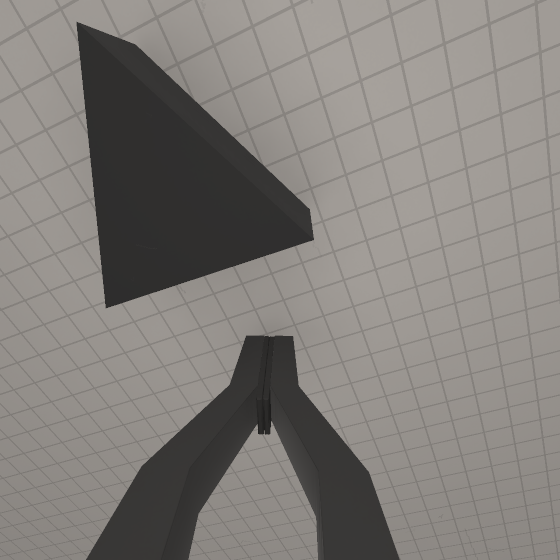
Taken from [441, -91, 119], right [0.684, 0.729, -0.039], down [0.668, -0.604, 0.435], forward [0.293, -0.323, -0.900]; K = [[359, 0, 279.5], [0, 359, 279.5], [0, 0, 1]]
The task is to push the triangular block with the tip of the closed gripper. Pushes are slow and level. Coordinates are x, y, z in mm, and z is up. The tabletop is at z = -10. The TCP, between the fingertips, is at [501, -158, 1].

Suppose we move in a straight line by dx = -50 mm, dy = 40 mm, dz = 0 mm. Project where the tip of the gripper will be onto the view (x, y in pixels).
[252, 194]

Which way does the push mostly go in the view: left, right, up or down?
up

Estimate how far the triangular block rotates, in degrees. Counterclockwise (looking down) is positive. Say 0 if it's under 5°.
24
